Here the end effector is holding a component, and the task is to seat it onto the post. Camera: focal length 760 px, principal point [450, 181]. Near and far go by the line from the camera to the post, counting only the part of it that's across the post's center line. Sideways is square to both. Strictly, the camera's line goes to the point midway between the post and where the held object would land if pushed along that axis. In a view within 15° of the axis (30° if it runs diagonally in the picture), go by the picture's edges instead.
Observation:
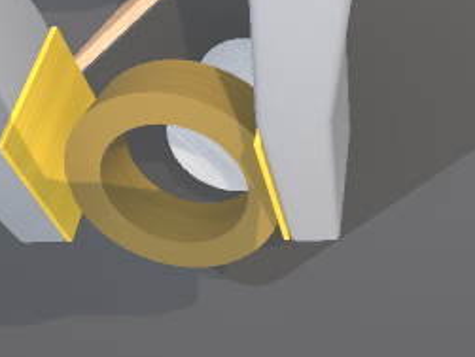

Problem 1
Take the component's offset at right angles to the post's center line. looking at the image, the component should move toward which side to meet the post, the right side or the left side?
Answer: the right side
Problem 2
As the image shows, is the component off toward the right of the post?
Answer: No
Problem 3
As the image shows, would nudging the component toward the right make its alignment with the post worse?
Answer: No
